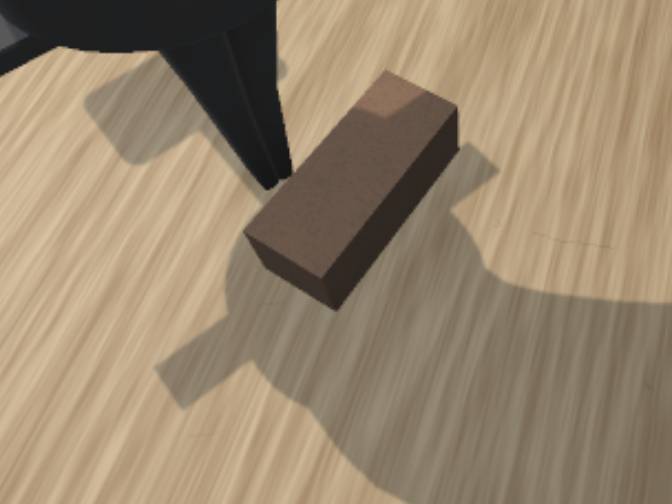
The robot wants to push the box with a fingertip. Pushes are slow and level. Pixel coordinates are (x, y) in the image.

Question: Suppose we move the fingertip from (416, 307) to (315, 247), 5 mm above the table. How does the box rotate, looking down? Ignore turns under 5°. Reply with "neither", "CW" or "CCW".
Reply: CW
